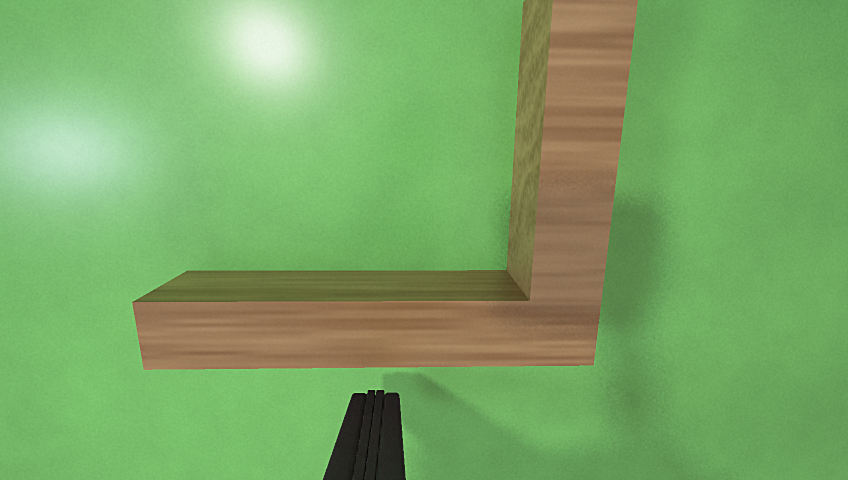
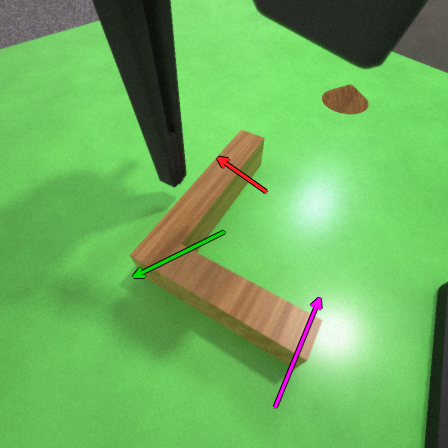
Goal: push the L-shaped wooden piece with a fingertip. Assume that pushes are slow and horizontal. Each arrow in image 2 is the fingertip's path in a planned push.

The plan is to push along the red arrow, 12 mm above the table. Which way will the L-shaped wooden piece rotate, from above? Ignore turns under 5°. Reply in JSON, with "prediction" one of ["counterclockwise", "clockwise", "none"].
{"prediction": "counterclockwise"}
